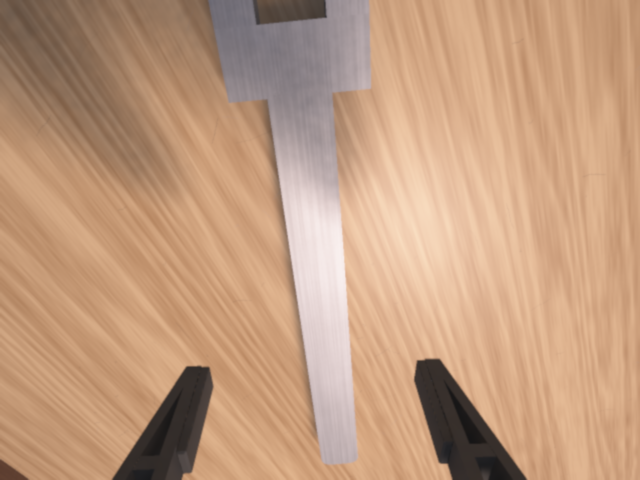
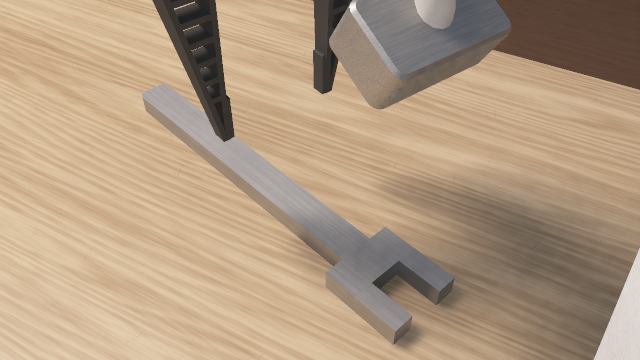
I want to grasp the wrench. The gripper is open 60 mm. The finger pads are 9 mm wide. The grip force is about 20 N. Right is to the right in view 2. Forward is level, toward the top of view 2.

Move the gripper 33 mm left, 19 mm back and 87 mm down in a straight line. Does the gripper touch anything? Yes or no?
Yes
